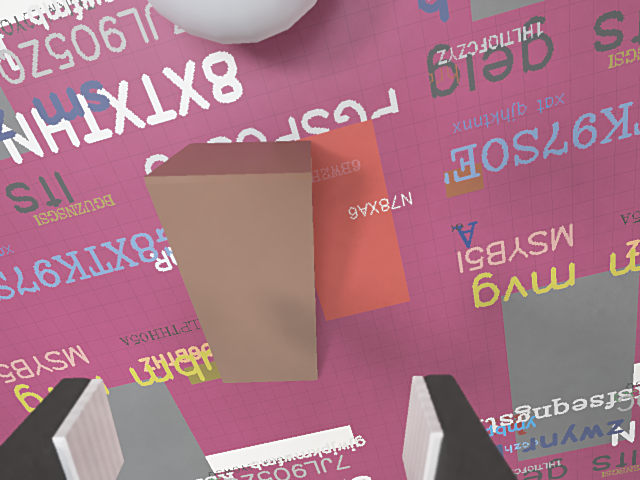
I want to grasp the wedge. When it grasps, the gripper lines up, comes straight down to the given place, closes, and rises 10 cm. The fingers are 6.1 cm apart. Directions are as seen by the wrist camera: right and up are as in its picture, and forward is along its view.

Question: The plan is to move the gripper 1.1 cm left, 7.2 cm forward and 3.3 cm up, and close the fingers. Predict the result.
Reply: It's held firmly, and lifts cleanly.

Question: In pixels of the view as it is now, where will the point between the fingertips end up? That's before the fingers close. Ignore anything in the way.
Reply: (260, 251)

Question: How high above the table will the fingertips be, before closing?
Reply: 1.1 cm
